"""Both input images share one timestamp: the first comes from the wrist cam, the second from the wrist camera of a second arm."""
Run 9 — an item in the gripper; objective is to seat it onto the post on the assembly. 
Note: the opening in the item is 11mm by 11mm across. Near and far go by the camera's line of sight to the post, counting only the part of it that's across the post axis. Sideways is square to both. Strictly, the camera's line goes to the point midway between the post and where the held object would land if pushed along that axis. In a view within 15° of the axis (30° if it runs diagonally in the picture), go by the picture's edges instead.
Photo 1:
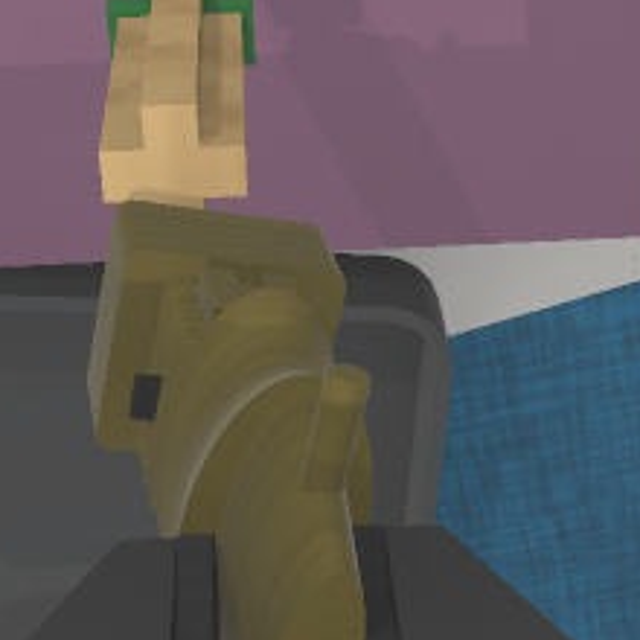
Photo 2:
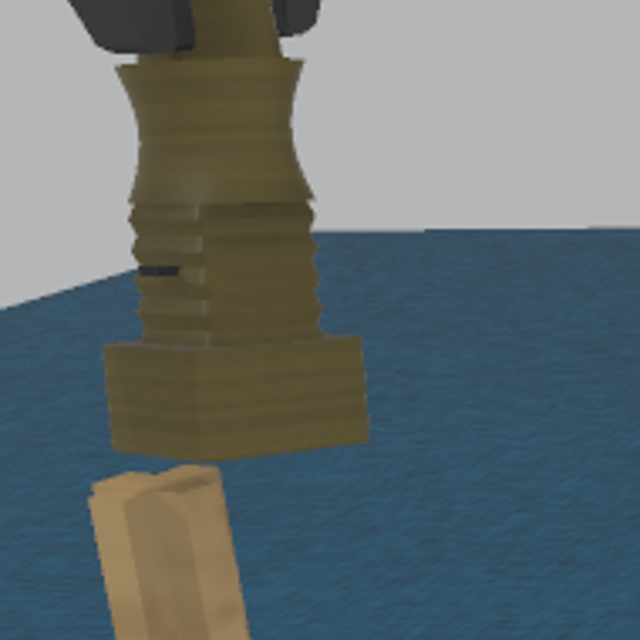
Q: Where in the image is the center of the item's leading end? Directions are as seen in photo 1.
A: (203, 306)

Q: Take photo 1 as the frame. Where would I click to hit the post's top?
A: (173, 174)

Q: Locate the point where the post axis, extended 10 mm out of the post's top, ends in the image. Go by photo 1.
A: (170, 236)

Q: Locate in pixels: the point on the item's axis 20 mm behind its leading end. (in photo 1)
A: (244, 445)

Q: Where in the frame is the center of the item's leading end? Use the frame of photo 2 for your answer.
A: (242, 446)

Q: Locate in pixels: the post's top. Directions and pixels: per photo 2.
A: (154, 482)

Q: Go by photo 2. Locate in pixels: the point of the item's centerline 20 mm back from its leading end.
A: (220, 201)

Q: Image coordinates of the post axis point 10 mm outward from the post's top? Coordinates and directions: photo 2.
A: (132, 365)

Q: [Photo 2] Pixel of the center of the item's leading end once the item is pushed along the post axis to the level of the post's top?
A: (249, 485)

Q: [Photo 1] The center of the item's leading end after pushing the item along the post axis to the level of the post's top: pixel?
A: (203, 285)

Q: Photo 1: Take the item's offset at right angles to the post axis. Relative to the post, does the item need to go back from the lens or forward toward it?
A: Forward toward the lens, 8.7 mm.

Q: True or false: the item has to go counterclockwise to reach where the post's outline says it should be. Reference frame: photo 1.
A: True.

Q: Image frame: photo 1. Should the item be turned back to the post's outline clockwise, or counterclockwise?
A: counterclockwise

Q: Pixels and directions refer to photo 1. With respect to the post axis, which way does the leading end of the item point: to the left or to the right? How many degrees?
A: left, 8 degrees

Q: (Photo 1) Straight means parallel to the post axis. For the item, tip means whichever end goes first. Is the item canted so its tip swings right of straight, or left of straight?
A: Left

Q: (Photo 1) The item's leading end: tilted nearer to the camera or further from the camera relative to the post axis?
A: further

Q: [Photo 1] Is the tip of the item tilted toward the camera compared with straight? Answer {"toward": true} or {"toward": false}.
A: {"toward": false}

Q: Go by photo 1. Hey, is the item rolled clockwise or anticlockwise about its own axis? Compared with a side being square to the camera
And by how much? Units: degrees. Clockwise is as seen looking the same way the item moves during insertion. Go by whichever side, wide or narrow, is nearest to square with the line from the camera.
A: clockwise, 25 degrees

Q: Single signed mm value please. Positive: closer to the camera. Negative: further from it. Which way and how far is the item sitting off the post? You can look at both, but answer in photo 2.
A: 5.6

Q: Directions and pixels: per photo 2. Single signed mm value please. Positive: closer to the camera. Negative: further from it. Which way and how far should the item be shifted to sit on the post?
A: -5.6
